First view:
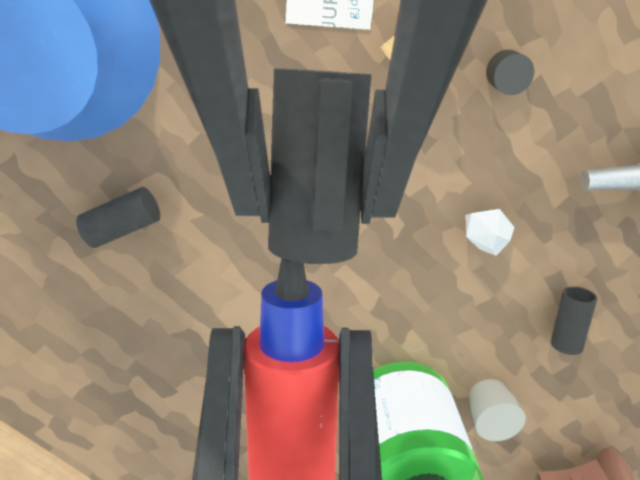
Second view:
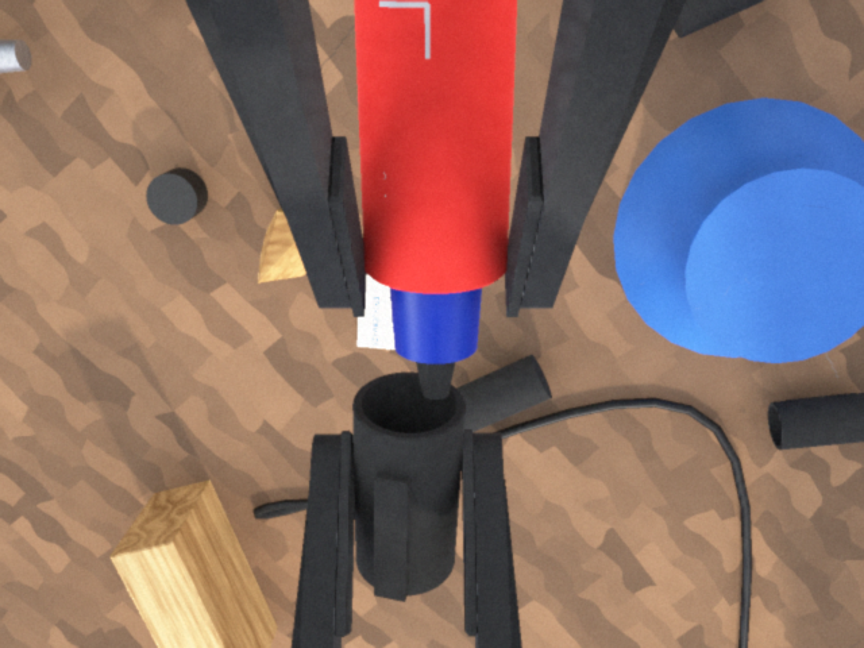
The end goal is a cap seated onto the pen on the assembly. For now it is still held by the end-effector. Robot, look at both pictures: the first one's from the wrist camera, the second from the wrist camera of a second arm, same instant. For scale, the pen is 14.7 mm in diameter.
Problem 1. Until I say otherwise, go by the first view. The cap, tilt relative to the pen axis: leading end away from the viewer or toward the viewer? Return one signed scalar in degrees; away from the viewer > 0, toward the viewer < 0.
-8
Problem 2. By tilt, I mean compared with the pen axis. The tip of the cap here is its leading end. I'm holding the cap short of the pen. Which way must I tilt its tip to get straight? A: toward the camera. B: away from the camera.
B
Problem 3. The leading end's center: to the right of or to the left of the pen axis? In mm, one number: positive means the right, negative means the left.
4.3
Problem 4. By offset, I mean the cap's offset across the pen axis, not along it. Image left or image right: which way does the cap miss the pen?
Image right
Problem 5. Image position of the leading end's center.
[312, 249]
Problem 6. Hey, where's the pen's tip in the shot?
[291, 256]
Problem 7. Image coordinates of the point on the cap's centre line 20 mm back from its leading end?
[318, 153]
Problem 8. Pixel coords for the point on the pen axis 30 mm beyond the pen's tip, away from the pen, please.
[291, 114]
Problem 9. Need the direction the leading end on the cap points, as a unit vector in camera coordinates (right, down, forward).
[-0.06, 0.95, 0.29]
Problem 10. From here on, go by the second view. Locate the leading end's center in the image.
[409, 403]
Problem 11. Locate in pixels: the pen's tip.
[435, 393]
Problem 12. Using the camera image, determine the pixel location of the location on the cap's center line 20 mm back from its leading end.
[407, 493]
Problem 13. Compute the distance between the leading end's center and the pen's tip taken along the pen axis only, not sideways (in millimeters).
1.8
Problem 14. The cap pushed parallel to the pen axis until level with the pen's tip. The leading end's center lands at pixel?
[409, 393]
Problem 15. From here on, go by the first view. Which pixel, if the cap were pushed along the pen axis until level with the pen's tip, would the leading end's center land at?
[312, 257]
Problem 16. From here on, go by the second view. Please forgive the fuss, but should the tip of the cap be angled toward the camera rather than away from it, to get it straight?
No
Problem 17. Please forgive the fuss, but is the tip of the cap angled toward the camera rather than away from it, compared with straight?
Yes
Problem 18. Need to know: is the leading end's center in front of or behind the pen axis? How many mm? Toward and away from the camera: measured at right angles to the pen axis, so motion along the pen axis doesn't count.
0.0 mm
